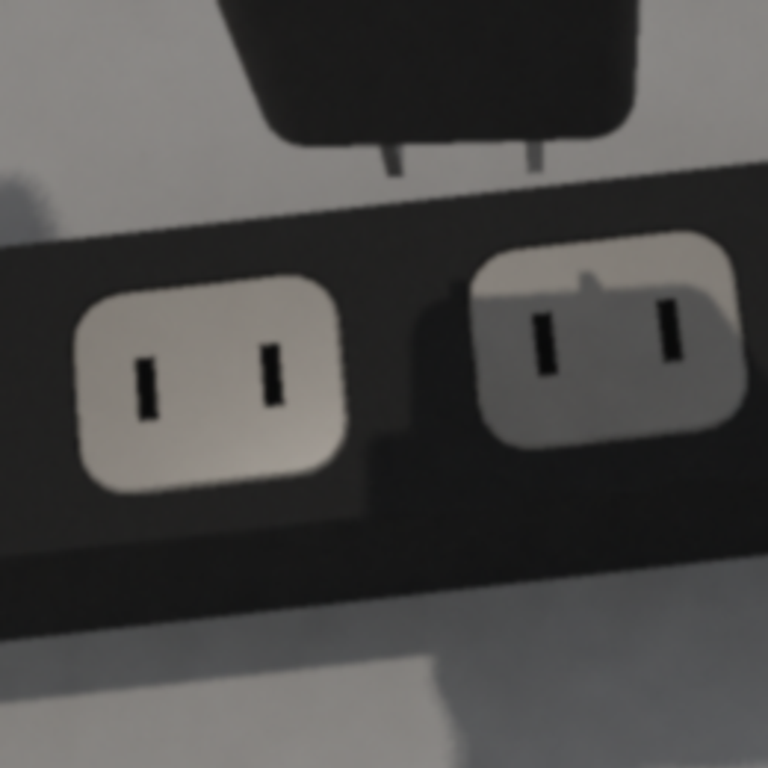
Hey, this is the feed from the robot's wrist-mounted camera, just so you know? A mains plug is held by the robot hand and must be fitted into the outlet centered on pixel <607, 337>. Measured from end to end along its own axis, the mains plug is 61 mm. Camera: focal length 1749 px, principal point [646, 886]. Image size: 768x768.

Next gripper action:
Tilt the mains plug's rear end 8° away from the camera, pivoting on its leading end. Twist it 4° counterclockwise, as seen from its rear end. Shift the mains plug 10.9 mm right and 10.7 mm towards the camera. Then slide it straight in.
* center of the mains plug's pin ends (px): [464, 143]
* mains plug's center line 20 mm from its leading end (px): [445, 27]
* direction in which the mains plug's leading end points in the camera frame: [-0.03, 0.04, 1.00]
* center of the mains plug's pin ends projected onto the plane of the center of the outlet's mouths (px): [487, 255]
